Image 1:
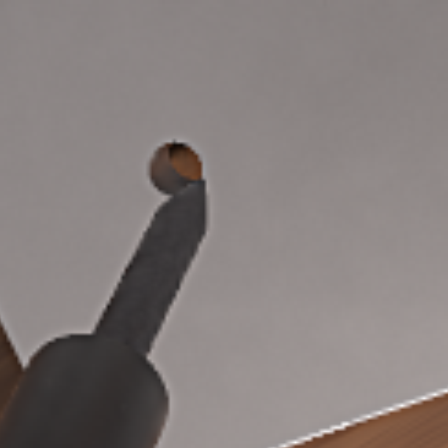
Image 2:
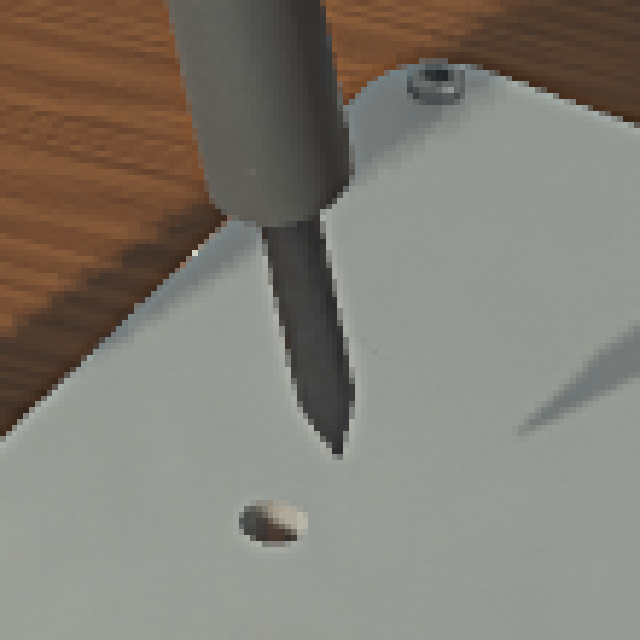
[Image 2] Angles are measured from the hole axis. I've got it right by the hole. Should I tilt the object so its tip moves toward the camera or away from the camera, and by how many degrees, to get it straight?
Tip toward the camera, 10°
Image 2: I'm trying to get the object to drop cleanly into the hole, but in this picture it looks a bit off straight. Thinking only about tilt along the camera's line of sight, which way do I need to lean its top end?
Away from the camera
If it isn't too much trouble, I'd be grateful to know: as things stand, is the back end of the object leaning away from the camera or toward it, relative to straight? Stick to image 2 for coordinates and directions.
Toward
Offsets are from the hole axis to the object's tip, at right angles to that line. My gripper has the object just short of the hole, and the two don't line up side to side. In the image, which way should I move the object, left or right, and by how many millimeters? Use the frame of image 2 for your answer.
Left, 4.6 mm
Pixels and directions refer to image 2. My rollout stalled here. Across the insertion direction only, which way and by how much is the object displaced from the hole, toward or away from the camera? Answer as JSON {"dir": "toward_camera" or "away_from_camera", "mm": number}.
{"dir": "toward_camera", "mm": 3.2}
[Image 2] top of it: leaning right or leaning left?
left
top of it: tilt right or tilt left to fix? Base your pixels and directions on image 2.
right
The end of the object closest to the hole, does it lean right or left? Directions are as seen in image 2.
It leans right.
